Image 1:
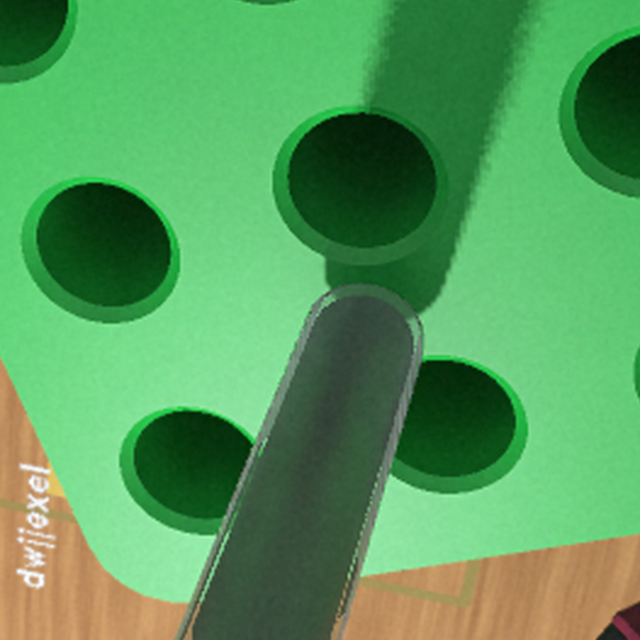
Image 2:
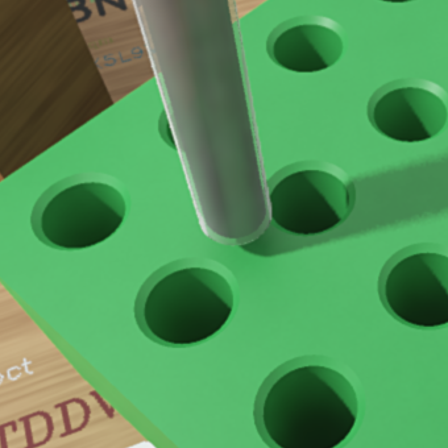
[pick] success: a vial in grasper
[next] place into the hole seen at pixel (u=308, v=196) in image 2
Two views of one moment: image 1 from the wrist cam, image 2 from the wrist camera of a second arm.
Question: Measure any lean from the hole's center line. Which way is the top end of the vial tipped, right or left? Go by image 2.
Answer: It's tipped right.
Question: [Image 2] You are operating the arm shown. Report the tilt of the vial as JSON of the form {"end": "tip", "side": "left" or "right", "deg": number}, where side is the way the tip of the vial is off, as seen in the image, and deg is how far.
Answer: {"end": "tip", "side": "left", "deg": 3}
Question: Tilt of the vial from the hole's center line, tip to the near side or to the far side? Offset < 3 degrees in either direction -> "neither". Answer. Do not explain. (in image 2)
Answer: neither
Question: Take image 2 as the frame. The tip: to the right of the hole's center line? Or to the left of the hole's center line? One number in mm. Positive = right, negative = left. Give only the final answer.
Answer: -11.8
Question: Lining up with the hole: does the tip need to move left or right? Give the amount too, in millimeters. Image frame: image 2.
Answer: 11.8 mm right
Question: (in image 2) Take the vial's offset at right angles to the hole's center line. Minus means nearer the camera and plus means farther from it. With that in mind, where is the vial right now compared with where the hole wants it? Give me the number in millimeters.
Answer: -4.3 mm
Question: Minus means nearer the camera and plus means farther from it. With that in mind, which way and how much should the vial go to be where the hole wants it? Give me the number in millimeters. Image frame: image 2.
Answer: +4.3 mm
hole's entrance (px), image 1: [359, 187]
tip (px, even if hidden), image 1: [365, 333]
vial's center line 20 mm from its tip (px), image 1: [326, 444]
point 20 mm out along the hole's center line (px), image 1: [322, 296]
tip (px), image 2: [236, 219]
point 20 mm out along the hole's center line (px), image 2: [293, 113]
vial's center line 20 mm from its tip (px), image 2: [215, 129]
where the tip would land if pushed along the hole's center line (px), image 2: [241, 234]
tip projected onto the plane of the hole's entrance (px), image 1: [371, 310]
